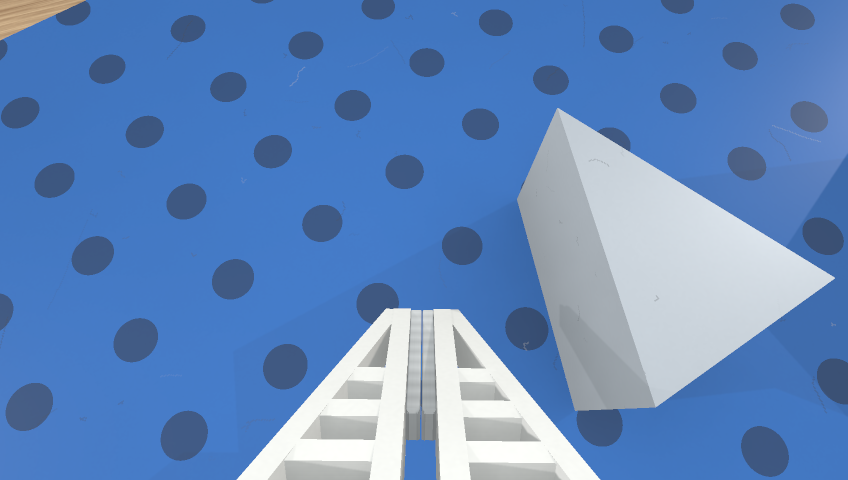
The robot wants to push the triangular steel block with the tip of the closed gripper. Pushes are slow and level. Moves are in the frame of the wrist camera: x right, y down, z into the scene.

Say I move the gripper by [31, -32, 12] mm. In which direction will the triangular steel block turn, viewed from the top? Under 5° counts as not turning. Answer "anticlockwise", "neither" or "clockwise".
clockwise
